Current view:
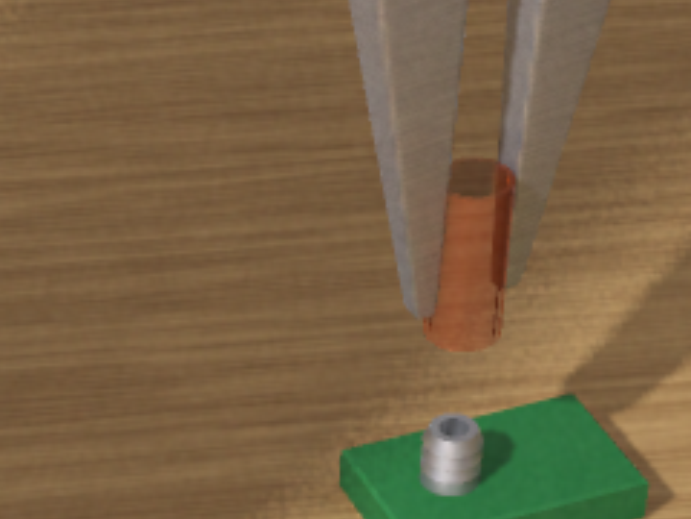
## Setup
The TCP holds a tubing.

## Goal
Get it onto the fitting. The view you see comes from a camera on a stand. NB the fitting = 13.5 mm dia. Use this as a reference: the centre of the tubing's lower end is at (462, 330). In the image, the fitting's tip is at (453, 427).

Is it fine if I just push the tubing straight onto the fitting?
Yes. It's lined up and straight, so push it straight on.
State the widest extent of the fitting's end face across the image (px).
48 px
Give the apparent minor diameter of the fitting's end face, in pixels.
29 px
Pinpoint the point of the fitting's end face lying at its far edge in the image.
(455, 413)
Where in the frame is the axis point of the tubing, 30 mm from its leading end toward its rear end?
(471, 211)
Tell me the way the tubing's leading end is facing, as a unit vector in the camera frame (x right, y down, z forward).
[0.05, 0.74, 0.67]
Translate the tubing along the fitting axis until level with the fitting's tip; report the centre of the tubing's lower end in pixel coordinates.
(453, 427)
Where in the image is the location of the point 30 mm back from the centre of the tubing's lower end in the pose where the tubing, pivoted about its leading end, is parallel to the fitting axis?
(471, 211)
